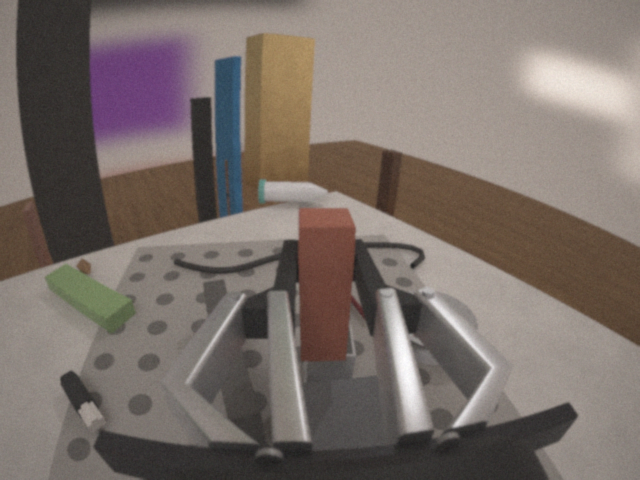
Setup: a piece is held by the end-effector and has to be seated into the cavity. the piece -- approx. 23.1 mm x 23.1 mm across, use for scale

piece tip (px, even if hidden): (322, 347)
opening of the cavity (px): (330, 339)
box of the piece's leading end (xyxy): [301, 334, 344, 361]
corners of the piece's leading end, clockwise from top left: (301, 334), (339, 334), (344, 360), (302, 361)
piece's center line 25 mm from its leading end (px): (323, 310)
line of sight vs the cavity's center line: 45°
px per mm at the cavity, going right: 1.7
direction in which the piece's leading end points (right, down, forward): [-0.03, 0.91, 0.41]
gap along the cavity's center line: 9 mm
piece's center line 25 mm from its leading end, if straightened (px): (324, 312)
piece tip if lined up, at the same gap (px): (331, 328)
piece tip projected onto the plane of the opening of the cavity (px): (321, 357)
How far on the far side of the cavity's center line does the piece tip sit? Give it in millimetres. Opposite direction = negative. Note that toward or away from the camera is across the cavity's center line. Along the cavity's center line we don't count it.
-16
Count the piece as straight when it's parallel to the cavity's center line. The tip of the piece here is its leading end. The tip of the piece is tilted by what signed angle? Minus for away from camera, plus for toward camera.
+4°
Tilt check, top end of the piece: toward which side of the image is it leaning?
Left
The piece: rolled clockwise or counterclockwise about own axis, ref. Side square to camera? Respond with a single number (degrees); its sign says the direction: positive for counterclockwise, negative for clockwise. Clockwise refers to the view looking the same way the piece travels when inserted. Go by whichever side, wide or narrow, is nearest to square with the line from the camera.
4
